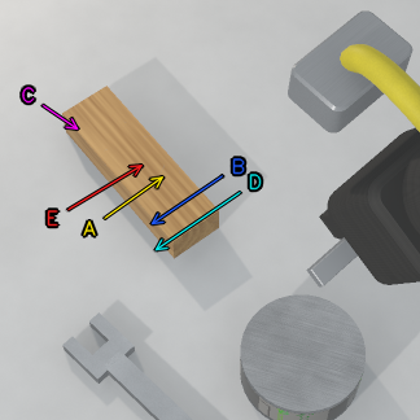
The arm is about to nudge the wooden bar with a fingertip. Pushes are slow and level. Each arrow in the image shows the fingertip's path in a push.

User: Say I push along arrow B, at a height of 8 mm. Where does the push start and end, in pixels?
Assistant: From [222, 176] to [152, 223]

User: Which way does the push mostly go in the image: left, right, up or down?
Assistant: left

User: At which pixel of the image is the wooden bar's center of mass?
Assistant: [139, 169]

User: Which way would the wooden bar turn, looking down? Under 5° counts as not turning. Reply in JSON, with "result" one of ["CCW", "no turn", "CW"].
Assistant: {"result": "CW"}
